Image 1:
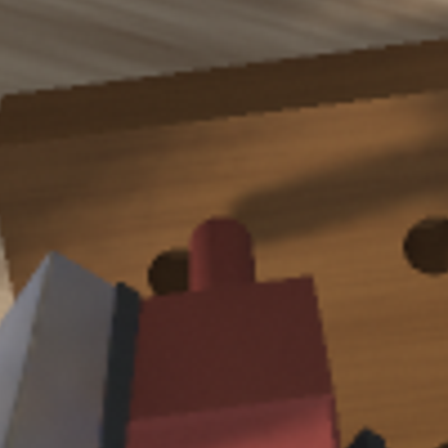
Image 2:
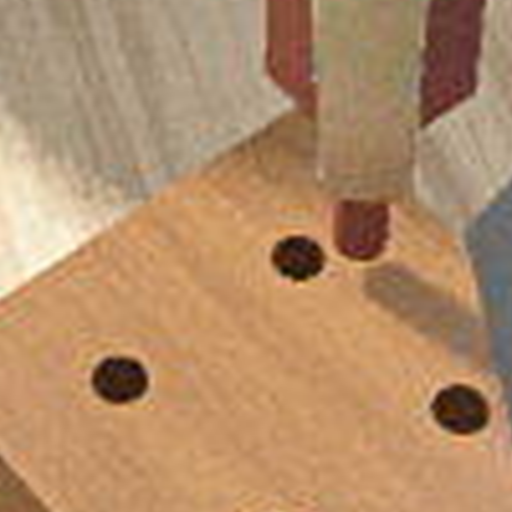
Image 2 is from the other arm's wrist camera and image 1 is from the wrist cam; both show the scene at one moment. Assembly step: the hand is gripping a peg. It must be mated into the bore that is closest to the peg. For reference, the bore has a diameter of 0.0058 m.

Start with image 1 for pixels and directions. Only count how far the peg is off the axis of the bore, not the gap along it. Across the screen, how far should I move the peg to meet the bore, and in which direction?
3.6 mm to the left
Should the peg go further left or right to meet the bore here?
left
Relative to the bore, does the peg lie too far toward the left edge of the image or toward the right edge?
It lies too far toward the right edge.
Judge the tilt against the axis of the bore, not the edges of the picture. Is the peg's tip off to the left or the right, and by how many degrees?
The left, 2°
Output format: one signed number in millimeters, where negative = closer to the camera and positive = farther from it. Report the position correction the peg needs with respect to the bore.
4.9
